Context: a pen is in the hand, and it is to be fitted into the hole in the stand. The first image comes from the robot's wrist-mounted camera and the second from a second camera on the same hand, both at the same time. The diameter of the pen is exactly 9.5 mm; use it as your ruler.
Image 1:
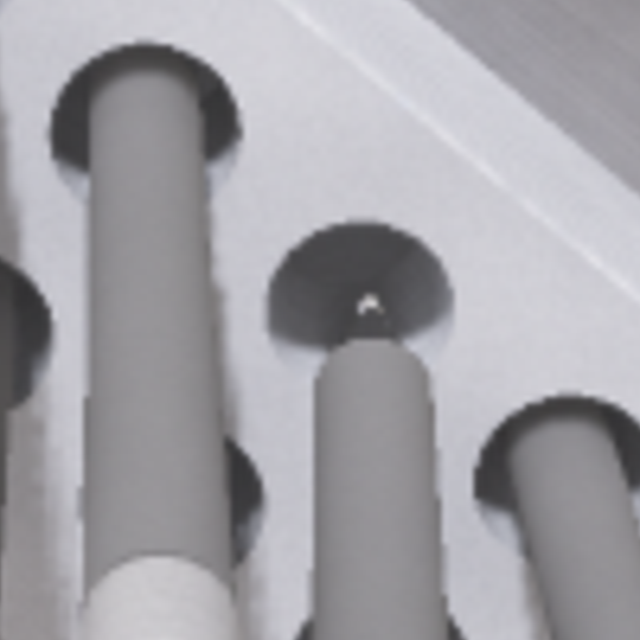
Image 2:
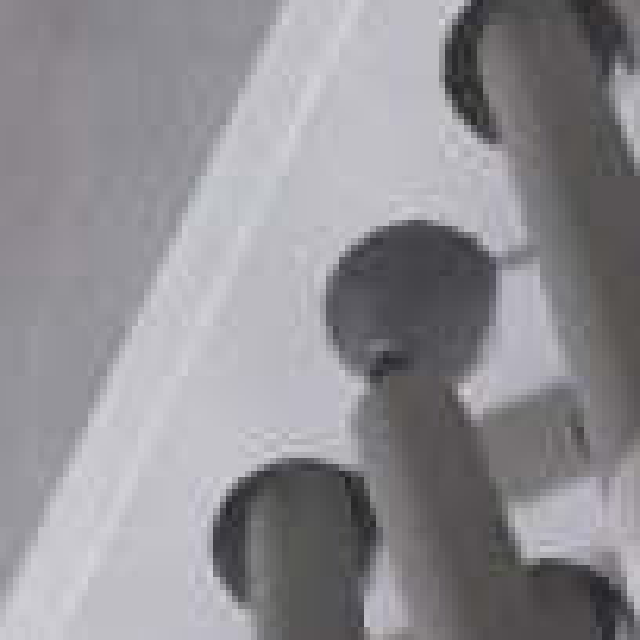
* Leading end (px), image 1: [369, 301]
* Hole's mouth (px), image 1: [359, 310]
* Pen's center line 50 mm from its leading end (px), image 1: [379, 595]
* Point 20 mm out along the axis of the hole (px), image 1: [375, 400]
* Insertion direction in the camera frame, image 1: [0.05, -0.34, 0.94]
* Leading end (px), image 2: [381, 343]
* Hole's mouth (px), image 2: [416, 308]
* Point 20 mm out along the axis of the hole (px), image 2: [432, 392]
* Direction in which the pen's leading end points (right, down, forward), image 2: [-0.08, -0.36, 0.93]
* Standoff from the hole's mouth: 0.0069 m
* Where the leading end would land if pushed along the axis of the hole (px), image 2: [377, 316]
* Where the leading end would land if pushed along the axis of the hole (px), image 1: [364, 272]
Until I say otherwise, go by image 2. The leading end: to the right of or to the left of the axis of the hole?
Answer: Left
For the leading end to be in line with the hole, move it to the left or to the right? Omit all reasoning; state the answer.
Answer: Right
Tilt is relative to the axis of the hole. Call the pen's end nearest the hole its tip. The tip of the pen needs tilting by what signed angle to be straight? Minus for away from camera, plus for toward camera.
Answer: -3°
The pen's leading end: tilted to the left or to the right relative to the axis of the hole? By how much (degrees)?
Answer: Left, 4°
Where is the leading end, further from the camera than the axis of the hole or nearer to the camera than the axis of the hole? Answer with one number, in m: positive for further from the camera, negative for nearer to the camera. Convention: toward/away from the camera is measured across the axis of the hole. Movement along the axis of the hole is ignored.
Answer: 0.0001
